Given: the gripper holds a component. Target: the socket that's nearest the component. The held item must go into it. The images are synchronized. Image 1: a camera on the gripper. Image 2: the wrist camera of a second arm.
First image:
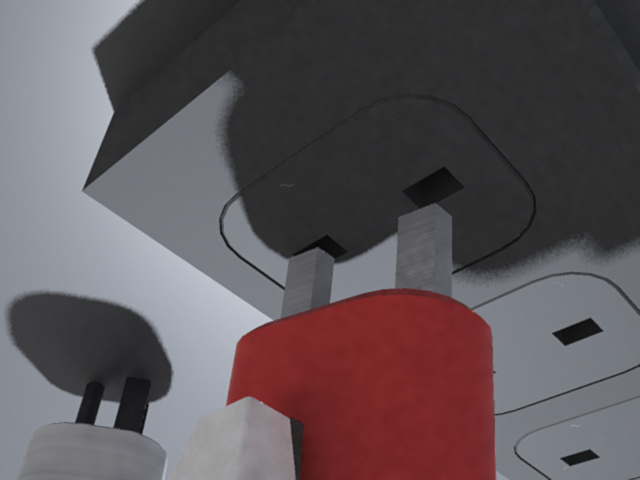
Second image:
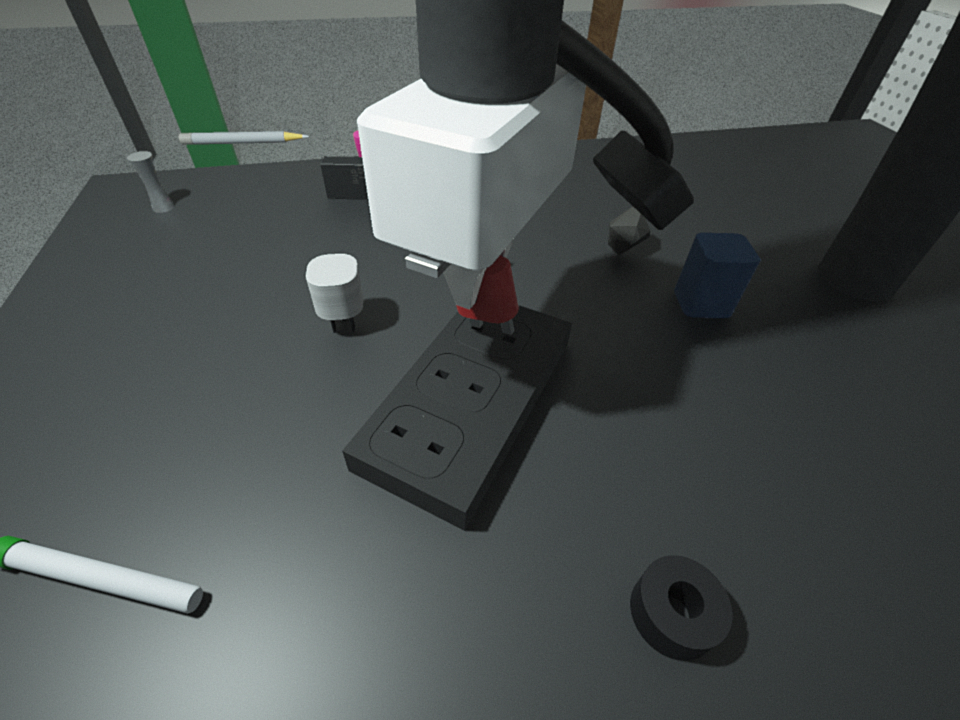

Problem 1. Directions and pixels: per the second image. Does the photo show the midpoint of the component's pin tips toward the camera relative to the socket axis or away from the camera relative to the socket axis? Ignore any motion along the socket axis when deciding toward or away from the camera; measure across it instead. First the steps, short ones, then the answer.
The second image: tip at x=492, y=328, socket at x=493, y=333
The first image: tip at x=364, y=236, socket at x=373, y=222
Let g be the gap along the axis, d the offset away from the second image's camera, and s the offset to the right in the second image
s ≈ -0.6 mm
In the second image it looks 2.9 mm out along the axis: 0.73 g + 0.69 d = 2.9
In the first image it looks 2.0 mm out along the axis: 0.71 g - 0.34 d - 0.62 s = 2.0
Solving: g = 2.9 mm, d = 1.2 mm
Answer: away
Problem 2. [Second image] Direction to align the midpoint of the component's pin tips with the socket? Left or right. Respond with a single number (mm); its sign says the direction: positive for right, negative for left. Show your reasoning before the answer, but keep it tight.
Tip at x=492, y=328, socket at x=493, y=333
Gap along the axis ≈ 2.9 mm
Pushed straight in, it lands at x=492, y=332
Its miss has a component of 0.9 px left
Scale that way ≈ 1.59 px/mm
Offset = 0.9 / 1.59 = 0.6 mm
Answer: 0.6
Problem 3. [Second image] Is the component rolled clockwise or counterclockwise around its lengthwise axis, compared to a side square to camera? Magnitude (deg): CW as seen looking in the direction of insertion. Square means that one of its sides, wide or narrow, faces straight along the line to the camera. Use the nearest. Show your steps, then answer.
Across its tip, its midline runs from x=472, y=324 to x=513, y=333
Square to the camera, that would run from x=470, y=334 to x=514, y=323
So it's rolled about 35° clockwise
Answer: 35° clockwise
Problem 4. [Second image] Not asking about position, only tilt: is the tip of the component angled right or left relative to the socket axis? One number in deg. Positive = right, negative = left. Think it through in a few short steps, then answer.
Tip at x=492, y=328
30 mm back along its center line: x=483, y=292
If it were straight, that would be at x=495, y=290
The difference has a component of 11.4 px left
At about 1.72 px/mm, that's 11.4 / 1.72 = 6.6 mm
Its back end leans asin(6.6 / 30) = 13° that way, so its tip points right
Answer: 13
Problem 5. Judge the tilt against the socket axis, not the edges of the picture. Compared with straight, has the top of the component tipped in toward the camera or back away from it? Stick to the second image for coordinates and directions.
It has tipped 2 degrees in toward the camera.
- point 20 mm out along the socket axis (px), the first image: x=375, y=329
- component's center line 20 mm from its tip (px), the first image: x=354, y=361
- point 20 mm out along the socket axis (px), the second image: x=494, y=309
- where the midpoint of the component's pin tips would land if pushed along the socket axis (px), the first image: x=364, y=222
